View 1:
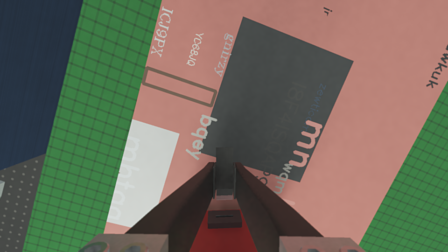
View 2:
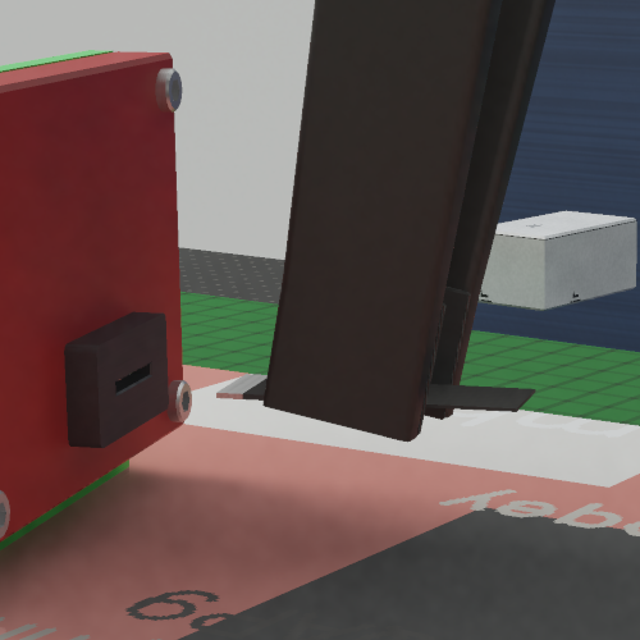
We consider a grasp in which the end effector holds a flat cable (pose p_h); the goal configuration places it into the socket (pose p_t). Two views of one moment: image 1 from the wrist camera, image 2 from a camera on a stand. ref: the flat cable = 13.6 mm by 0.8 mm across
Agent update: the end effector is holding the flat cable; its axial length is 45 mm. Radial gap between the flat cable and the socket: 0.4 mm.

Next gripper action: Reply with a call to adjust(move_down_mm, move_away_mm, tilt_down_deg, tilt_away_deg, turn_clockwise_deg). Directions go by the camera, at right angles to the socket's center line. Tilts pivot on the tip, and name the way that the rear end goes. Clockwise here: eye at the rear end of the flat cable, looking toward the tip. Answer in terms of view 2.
adjust(-0.4, -0.2, 0, 0, 0)
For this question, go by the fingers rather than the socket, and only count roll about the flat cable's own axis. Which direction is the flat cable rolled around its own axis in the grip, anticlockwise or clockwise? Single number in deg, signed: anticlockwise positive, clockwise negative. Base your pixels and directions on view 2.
+4
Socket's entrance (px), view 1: (224, 216)
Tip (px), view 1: (224, 199)
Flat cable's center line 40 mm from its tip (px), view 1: (224, 153)
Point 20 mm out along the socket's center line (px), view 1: (224, 194)
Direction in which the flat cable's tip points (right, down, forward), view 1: [0.00, 0.98, 0.19]
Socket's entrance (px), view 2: (134, 378)
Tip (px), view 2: (231, 385)
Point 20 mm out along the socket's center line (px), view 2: (261, 384)
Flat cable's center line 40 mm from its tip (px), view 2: (491, 398)
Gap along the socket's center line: 15.3 mm
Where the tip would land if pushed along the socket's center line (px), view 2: (134, 381)
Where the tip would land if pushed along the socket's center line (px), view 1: (224, 215)
